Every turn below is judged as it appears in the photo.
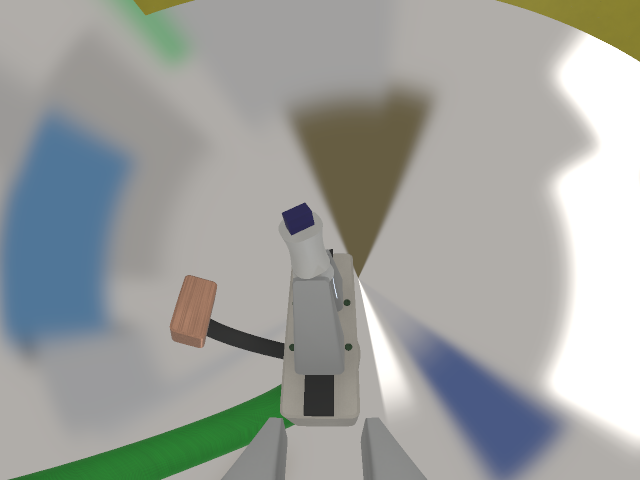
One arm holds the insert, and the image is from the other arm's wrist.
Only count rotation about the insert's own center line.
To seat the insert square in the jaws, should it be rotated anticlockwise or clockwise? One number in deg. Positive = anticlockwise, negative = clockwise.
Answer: -28.4
